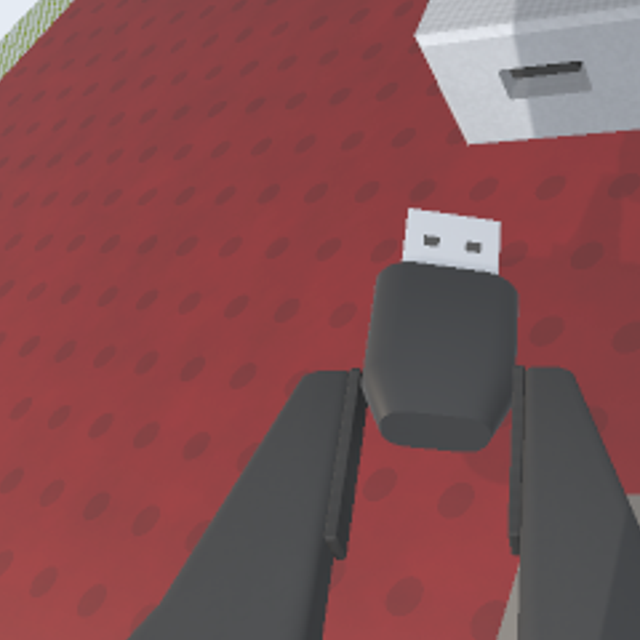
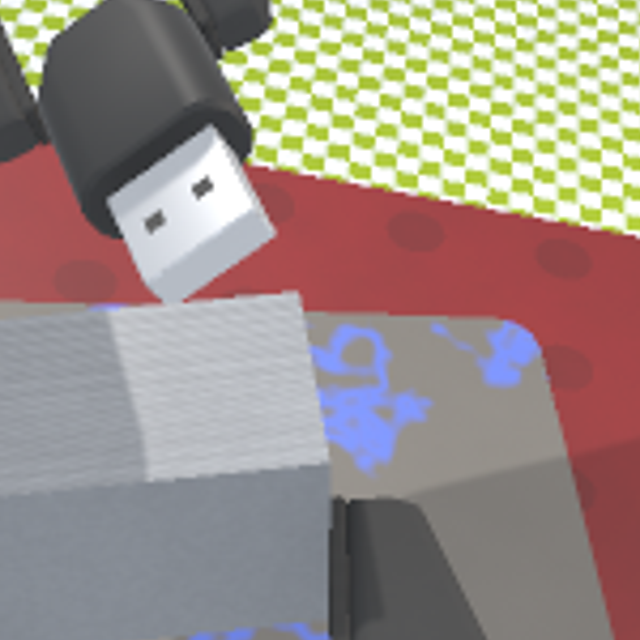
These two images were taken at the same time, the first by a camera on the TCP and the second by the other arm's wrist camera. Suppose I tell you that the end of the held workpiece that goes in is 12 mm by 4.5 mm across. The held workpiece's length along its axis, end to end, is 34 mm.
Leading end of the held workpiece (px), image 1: [453, 226]
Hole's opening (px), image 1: [545, 80]
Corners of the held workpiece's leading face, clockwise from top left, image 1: [408, 206], [501, 220], [497, 245], [407, 232]
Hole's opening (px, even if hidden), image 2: [94, 381]
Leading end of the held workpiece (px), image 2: [211, 260]
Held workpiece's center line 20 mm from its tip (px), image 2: [144, 122]
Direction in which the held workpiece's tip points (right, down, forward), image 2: [0.36, 0.78, -0.51]
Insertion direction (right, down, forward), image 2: [0.14, 0.81, -0.56]
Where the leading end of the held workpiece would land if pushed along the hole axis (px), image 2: [234, 421]
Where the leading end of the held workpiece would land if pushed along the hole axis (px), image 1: [489, 124]
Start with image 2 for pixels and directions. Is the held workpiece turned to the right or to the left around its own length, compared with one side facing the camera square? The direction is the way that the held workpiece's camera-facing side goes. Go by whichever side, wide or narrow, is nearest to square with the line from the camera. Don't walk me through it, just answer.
Left
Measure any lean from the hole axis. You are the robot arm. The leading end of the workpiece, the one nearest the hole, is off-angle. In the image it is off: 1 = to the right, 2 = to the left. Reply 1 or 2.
1
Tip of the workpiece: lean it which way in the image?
Left
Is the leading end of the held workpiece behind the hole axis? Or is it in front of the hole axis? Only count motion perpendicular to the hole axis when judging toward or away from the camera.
Behind
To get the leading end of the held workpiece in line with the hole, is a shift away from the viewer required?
No
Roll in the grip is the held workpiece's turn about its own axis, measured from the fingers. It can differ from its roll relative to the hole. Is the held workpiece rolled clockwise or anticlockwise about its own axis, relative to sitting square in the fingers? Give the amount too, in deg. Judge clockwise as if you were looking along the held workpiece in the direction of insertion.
Clockwise, 12.2°
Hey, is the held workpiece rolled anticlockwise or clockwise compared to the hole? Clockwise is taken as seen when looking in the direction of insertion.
Clockwise
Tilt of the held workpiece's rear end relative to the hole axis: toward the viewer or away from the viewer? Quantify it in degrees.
Toward, 1.5°
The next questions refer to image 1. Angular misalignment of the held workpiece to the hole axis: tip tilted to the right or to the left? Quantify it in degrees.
Left, 9.8°
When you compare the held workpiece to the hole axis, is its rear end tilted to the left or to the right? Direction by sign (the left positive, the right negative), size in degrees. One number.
-9.8
